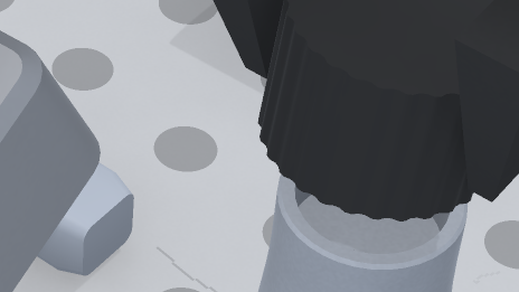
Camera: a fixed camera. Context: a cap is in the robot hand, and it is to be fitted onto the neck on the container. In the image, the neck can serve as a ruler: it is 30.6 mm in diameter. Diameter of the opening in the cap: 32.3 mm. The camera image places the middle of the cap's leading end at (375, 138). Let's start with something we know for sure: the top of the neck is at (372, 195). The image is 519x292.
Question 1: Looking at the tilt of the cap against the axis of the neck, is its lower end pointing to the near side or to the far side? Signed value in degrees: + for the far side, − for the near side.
-5
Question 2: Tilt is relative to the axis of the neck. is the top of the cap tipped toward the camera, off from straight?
no
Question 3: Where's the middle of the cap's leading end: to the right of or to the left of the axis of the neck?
left
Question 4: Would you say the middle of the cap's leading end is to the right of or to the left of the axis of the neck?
left
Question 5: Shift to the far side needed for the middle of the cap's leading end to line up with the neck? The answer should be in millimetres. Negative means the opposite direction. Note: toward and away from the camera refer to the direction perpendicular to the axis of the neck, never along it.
-1.6
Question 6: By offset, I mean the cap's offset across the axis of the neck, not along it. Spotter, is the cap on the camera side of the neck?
No
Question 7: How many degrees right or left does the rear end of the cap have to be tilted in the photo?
4° left.
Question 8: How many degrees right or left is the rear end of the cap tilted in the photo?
4° right.
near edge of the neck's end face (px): (361, 262)
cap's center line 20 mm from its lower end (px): (401, 39)
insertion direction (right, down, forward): [-0.04, 0.66, 0.75]
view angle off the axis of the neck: 44°
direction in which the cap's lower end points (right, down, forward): [-0.13, 0.70, 0.70]
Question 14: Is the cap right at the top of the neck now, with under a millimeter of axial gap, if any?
no
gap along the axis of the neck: 11.0 mm
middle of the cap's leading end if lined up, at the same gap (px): (381, 147)
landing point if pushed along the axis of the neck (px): (367, 187)
